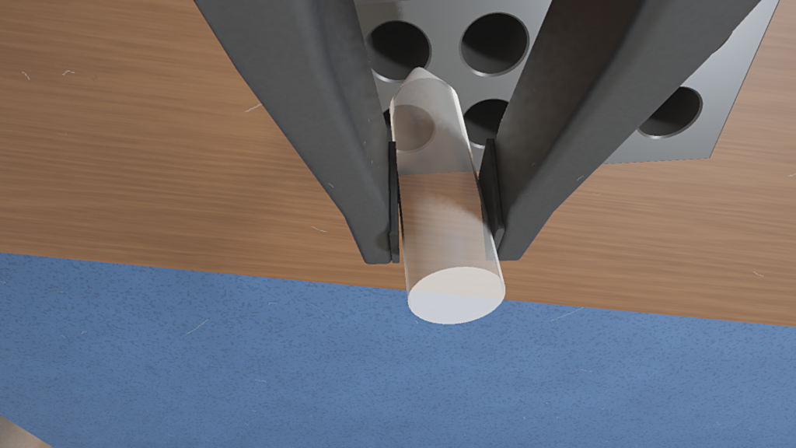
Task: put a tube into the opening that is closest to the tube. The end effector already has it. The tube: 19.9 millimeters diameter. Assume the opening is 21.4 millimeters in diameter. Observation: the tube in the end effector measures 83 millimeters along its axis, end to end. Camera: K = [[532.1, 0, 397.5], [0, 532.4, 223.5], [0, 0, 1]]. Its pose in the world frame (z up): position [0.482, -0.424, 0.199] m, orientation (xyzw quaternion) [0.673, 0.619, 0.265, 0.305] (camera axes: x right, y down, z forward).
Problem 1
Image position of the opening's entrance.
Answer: x=397, y=53
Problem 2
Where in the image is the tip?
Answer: x=418, y=74
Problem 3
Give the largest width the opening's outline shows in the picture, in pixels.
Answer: 65 px
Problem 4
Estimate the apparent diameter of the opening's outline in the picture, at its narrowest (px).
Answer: 59 px
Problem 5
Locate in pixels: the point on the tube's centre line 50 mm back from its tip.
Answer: x=437, y=184
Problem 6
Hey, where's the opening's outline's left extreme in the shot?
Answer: x=365, y=52
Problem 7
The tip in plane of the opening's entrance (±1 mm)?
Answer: no
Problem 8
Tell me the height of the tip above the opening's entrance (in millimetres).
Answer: 14.7 mm
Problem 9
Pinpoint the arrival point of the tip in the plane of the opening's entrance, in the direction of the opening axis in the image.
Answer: x=418, y=49
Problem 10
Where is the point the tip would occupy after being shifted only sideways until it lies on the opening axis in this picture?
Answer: x=396, y=77
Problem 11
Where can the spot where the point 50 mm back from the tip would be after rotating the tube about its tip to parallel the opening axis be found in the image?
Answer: x=419, y=186
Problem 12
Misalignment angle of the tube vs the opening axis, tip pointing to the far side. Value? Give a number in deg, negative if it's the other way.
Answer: 1
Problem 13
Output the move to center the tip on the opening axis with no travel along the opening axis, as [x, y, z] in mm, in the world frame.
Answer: [0.6, -7.0, 0.0]
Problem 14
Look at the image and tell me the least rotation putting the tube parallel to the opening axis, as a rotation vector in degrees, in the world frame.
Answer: [5, 0, 0]
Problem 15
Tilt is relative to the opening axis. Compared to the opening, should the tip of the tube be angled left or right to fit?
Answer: Right.
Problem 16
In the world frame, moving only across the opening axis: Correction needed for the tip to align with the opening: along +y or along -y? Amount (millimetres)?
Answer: -y, 7.0 mm
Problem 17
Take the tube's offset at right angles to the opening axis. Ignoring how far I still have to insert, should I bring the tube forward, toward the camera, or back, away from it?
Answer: I should bring it back.
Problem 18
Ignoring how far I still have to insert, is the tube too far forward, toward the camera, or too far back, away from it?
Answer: It's too far forward.
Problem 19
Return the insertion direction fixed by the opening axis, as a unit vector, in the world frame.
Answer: [0.00, 0.00, -1.00]
